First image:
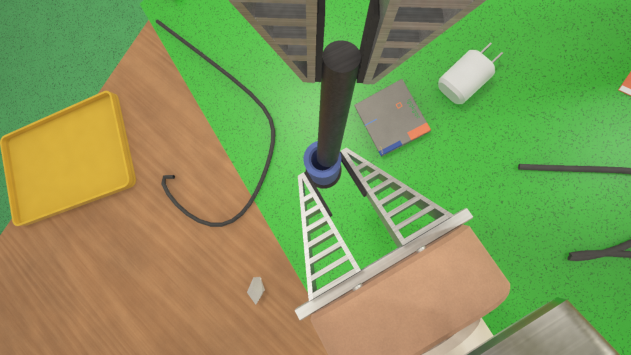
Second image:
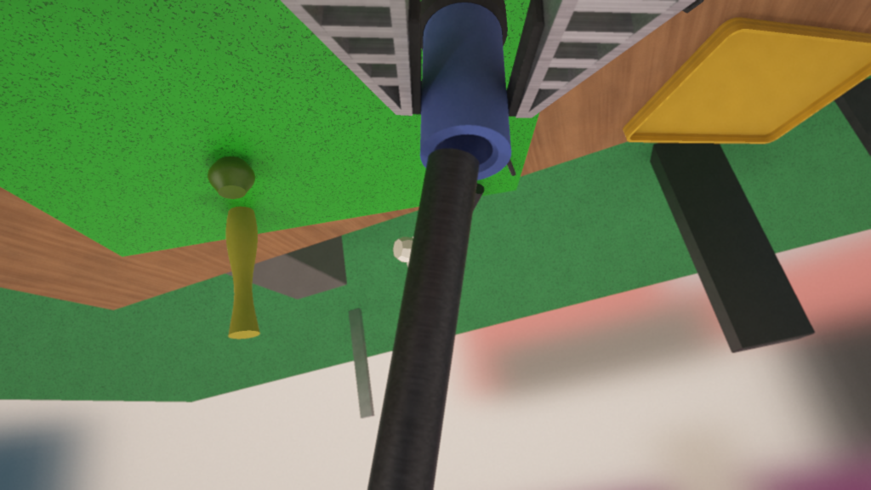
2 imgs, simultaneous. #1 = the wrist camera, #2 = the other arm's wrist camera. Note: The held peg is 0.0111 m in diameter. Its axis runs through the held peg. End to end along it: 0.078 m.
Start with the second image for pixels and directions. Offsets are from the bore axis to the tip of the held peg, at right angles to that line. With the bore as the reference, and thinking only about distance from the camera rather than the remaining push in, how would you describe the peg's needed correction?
Further from the camera
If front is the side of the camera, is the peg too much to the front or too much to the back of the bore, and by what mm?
Too much to the front, 1.0 mm.
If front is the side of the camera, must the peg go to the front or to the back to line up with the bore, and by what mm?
To the back, 1.0 mm.
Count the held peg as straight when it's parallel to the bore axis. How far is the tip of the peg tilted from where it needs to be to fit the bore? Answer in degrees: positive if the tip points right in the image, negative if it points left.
+9°
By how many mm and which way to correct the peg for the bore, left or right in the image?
2.6 mm right
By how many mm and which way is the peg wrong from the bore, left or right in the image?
2.6 mm left
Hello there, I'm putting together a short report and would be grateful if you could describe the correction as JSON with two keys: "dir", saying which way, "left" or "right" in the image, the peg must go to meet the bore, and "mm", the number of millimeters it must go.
{"dir": "right", "mm": 2.6}
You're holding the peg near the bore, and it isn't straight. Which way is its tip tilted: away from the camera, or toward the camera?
toward
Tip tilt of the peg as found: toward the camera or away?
As found, the tip is tilted 7° toward the camera.
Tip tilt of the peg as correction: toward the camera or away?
As correction, the tip should be tilted 7° away from the camera.
